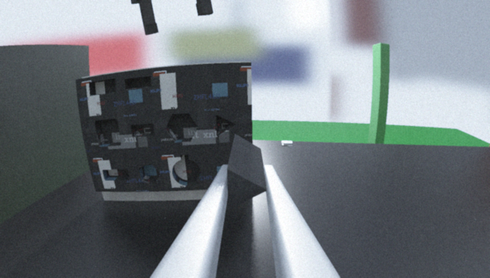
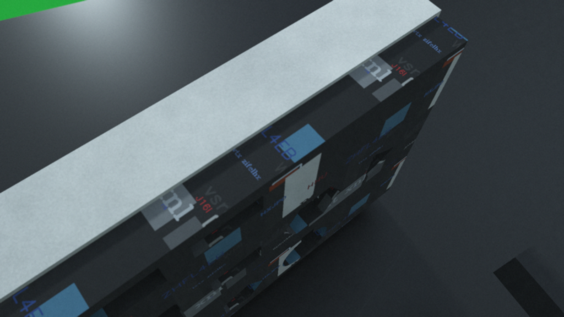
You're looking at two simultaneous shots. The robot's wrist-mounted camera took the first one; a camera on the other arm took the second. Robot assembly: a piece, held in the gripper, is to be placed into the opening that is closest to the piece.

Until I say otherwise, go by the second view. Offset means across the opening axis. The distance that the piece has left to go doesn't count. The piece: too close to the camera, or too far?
Too far
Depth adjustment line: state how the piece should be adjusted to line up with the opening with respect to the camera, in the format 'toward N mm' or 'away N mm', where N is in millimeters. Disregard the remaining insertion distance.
toward 8.1 mm
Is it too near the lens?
No
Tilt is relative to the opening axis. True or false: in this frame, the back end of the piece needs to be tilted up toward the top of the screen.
True
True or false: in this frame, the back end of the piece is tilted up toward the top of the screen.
False
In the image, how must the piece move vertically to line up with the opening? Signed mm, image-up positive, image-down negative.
-10.2 mm
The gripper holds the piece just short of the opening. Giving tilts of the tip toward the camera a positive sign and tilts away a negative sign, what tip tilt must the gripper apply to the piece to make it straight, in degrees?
+4°
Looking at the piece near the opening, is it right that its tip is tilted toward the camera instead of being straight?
No
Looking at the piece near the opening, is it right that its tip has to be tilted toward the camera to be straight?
Yes
